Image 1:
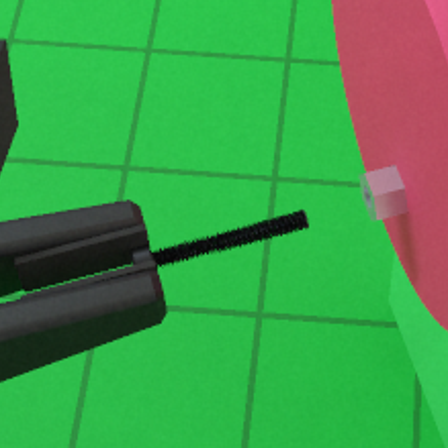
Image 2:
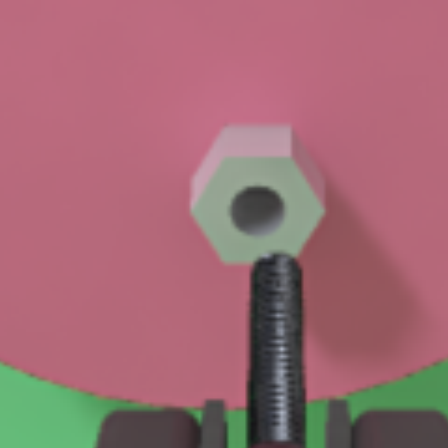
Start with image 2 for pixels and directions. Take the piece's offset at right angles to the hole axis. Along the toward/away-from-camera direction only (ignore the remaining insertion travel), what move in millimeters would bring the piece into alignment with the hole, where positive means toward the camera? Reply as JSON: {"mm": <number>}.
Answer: {"mm": -1}
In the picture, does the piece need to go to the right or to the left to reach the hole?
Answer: It needs to go to the left.
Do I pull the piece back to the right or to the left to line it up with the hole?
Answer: left
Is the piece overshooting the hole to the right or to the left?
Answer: right
